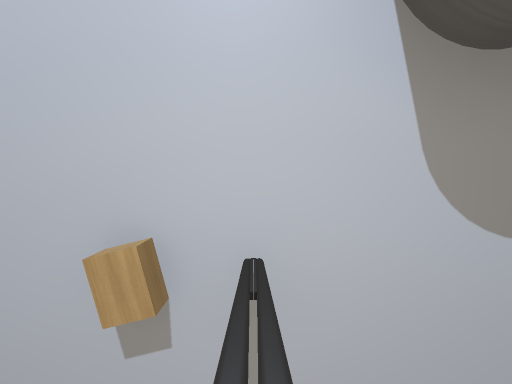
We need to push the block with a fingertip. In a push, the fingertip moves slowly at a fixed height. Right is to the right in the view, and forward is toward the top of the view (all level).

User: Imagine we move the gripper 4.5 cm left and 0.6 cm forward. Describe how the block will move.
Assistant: It slides, and turns counterclockwise by about 25° (seen from above).
